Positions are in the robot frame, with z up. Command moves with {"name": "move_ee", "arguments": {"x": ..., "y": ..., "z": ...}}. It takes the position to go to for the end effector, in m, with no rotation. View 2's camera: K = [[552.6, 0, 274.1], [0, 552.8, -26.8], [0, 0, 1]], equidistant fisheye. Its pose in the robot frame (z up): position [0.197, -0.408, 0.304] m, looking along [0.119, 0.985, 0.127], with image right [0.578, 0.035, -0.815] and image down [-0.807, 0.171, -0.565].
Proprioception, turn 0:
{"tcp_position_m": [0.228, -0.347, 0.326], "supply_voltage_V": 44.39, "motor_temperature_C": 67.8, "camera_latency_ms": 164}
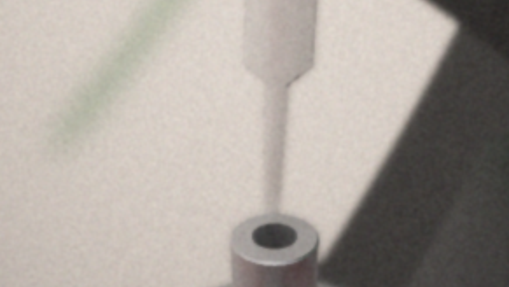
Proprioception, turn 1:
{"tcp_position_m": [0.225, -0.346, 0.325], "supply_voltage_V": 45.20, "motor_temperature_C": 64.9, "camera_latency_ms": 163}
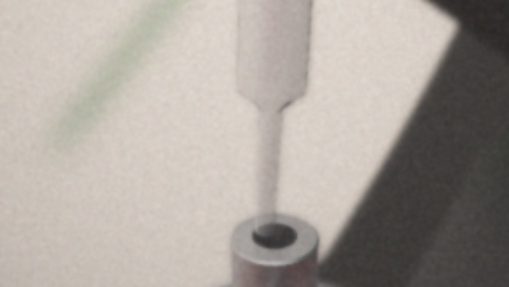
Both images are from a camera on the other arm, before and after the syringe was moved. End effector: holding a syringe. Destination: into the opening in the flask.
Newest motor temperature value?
64.9 C

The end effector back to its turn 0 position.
{"name": "move_ee", "arguments": {"x": 0.228, "y": -0.347, "z": 0.326}}

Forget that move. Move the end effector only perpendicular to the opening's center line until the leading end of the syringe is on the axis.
{"name": "move_ee", "arguments": {"x": 0.226, "y": -0.347, "z": 0.324}}
